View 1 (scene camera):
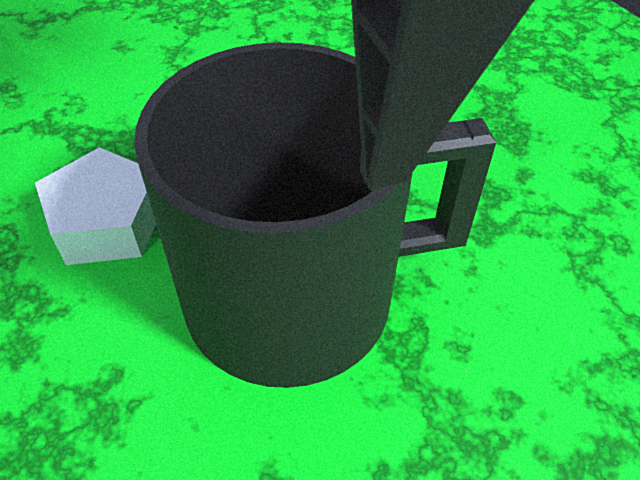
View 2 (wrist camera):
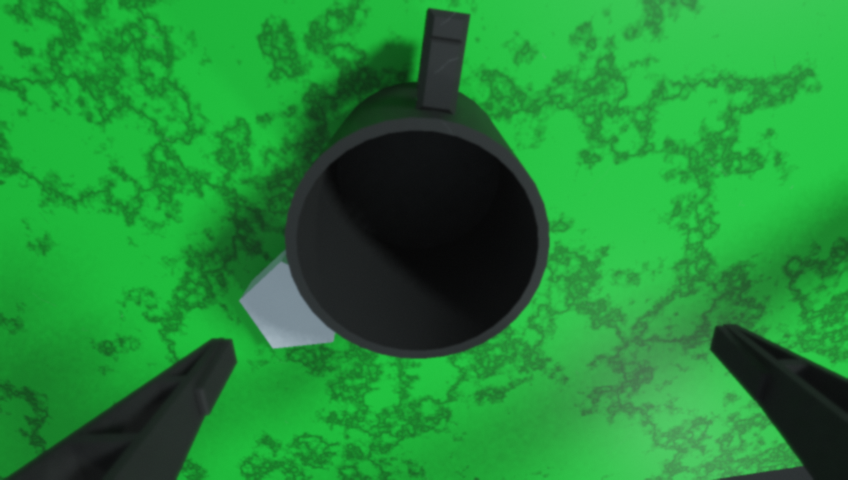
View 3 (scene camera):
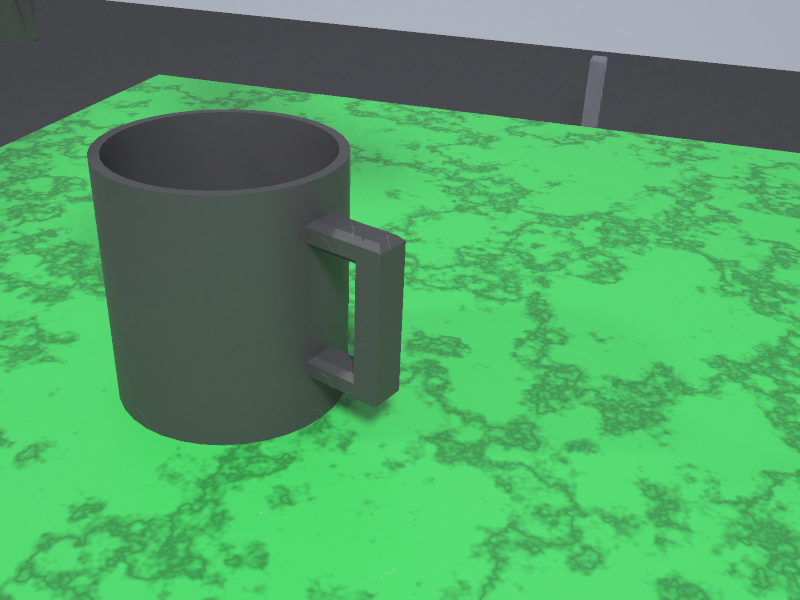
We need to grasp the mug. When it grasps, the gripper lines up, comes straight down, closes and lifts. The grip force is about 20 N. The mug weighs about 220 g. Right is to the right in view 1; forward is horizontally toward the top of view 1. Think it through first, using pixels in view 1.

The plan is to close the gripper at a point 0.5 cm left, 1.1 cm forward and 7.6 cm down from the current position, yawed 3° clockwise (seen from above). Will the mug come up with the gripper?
Open fingertips: (236, 97) and (325, 337)
Their height above the table: 5.6 cm
Way in: clear.
The fingers overlap it by 3.0 cm from their tips.
Width at the pads: 8.0 cm
Once gripped, the pads press on it head-on.
Weight: about 220 g
Center of mass: (300, 231), 0.9 cm horizontally from the middle of where it's gripped
The pads can hold that.
Answer: Yes
